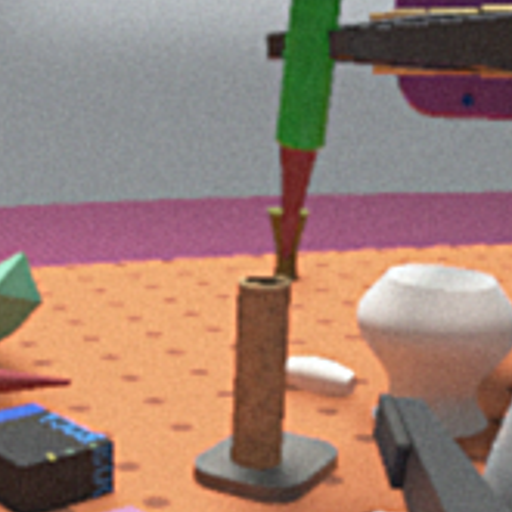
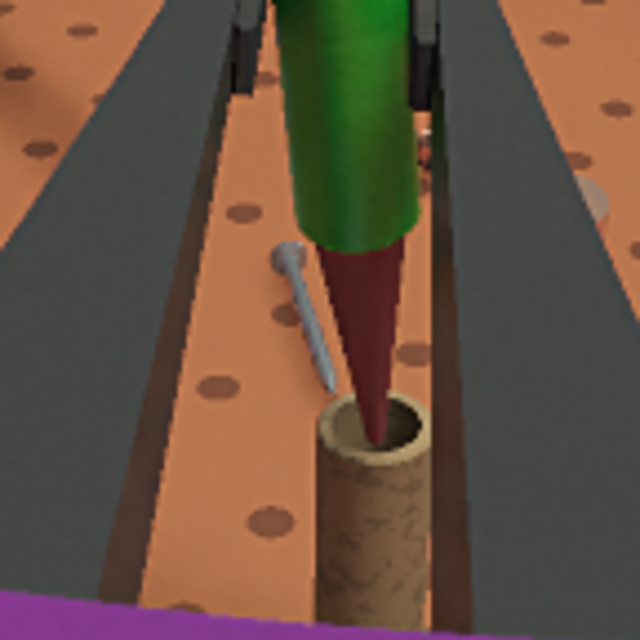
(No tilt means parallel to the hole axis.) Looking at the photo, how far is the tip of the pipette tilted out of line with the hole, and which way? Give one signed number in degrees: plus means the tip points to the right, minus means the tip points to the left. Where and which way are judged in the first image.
-5°
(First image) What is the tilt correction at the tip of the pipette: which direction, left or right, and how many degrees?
Right, 5°
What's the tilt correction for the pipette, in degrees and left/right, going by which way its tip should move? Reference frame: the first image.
5° right
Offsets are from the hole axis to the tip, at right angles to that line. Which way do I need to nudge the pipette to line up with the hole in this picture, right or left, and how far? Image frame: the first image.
Left, 5.2 mm
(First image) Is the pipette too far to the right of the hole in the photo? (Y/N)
Y
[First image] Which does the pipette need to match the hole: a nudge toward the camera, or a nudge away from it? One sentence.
It needs a nudge toward the camera.
